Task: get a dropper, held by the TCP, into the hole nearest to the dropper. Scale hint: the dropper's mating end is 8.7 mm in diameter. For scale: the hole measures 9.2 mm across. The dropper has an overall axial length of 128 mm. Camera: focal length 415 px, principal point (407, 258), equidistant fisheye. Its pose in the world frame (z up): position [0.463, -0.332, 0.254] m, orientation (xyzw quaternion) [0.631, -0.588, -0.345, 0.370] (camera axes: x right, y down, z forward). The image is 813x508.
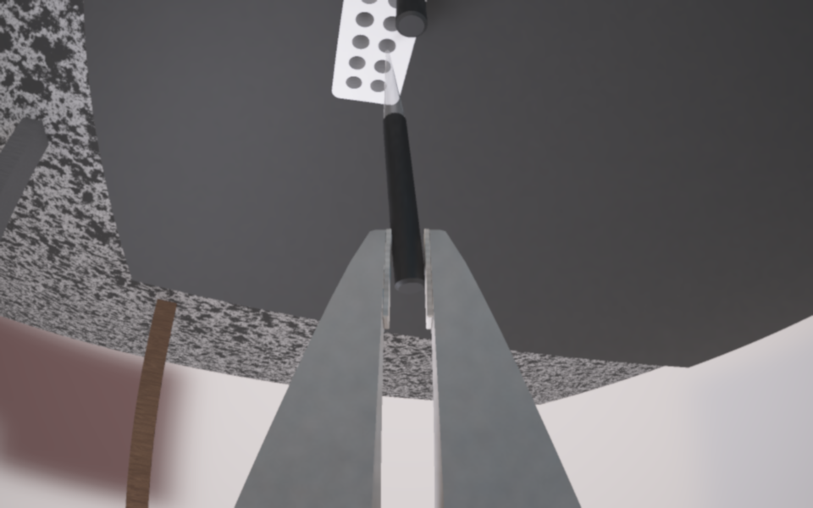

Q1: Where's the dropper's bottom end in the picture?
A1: (387, 51)

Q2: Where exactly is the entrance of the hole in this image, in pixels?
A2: (387, 45)

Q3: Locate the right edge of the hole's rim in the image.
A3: (396, 46)

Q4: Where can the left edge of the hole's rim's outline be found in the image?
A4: (378, 45)

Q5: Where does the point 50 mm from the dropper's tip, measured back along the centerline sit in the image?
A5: (393, 114)

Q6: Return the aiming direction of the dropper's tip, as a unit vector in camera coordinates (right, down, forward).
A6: [-0.08, -0.86, 0.50]

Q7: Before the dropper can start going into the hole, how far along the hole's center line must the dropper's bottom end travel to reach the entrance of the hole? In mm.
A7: 6.4 mm

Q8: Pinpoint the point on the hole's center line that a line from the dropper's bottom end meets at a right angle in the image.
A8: (386, 52)

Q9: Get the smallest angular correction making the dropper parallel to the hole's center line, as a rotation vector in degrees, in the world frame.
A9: [-5, -1, 0]

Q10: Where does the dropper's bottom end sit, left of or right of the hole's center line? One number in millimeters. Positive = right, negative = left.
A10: 0.4

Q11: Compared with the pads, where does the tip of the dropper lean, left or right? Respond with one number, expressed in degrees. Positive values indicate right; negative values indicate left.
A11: -5

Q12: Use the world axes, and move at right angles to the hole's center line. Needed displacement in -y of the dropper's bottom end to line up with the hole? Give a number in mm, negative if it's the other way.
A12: -0.4

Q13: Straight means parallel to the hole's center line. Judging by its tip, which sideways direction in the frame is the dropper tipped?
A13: Left

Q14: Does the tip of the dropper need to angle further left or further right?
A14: Further right

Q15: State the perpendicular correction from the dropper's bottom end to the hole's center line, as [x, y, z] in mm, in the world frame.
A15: [-0.7, 0.4, 0.0]

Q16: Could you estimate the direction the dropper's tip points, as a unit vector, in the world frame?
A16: [-0.02, 0.08, -1.00]

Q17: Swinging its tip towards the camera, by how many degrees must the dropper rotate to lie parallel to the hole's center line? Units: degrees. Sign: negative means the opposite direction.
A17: 1

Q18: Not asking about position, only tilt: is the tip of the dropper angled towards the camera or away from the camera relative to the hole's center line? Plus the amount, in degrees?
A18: Away, 1 degree

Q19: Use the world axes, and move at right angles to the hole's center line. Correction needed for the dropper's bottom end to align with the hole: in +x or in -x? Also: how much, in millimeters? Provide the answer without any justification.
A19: -x, 0.7 mm

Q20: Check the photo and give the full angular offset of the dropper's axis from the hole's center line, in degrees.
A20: 5 degrees
